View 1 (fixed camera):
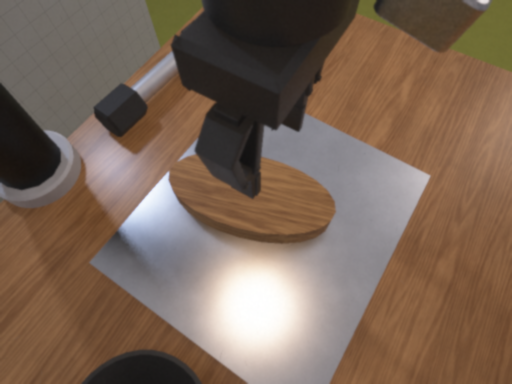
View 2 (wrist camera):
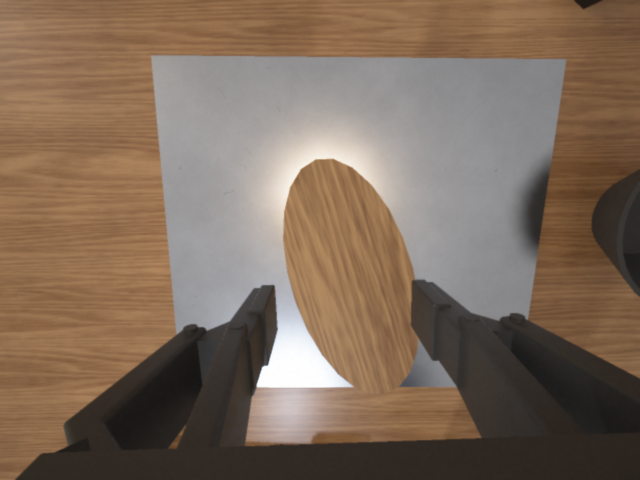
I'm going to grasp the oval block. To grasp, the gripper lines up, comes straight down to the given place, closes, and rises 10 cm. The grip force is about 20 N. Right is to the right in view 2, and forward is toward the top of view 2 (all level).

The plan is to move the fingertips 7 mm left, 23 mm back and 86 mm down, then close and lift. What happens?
A finger hits the oval block on the way in.

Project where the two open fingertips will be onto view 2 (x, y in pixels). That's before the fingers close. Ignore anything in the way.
[282, 290] and [366, 287]

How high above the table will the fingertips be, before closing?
8 mm

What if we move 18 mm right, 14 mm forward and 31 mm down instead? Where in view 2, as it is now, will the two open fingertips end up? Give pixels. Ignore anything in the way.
[315, 263] and [429, 259]

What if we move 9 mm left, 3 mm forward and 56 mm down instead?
[274, 268] and [372, 264]

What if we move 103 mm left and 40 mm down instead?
[112, 281] and [219, 277]

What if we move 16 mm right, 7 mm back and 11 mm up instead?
[310, 332] and [453, 327]

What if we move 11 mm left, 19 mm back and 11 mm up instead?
[251, 357] and [391, 352]

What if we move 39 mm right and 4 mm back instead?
[358, 316] and [491, 311]

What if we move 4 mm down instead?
[277, 305] and [408, 300]

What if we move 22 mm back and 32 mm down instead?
[284, 320] and [393, 316]
